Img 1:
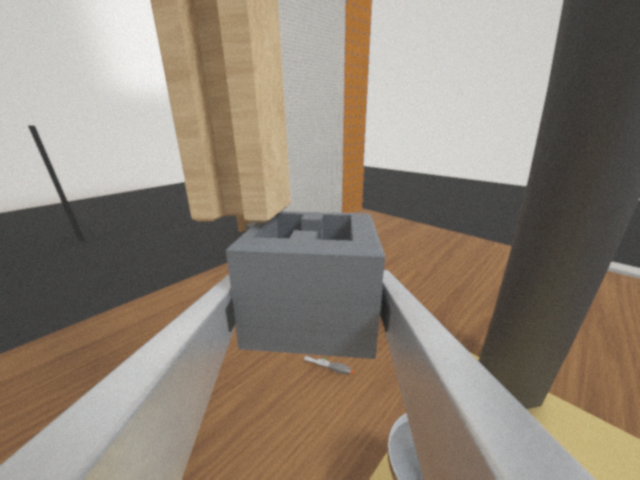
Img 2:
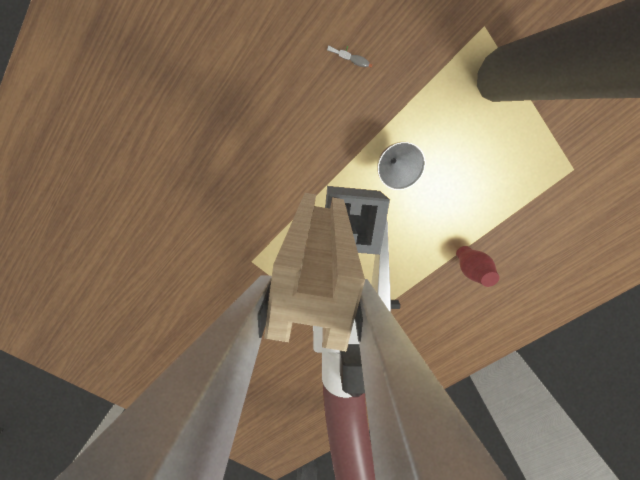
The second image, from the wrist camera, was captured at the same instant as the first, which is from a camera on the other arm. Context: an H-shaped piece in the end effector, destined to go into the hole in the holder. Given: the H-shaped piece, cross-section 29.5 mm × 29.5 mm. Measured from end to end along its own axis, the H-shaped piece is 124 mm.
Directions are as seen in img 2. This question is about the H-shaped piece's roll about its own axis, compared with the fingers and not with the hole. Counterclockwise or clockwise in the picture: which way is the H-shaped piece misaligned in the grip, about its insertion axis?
clockwise
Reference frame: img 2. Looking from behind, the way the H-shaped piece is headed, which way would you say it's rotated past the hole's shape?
Clockwise.
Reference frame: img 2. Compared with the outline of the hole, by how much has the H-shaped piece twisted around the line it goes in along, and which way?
Clockwise, 5°.
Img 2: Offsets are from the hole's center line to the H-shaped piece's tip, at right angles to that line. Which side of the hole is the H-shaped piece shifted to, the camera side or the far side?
The camera side, 14.7 mm.
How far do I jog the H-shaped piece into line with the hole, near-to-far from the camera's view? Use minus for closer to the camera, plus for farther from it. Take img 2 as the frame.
+14.7 mm
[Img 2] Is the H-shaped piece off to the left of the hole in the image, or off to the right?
It's off to the left.
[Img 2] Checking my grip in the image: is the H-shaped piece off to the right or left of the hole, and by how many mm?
Left, 23.0 mm
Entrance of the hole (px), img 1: (308, 224)
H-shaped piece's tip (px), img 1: (246, 212)
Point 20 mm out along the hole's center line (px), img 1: (308, 171)
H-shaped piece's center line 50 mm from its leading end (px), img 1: (229, 73)
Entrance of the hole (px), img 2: (353, 224)
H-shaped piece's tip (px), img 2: (321, 214)
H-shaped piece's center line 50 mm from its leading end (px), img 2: (318, 236)
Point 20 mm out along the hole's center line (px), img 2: (357, 232)
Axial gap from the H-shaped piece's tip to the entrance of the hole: 2.4 mm
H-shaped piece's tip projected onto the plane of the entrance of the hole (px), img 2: (320, 213)
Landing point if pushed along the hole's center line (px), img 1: (247, 218)
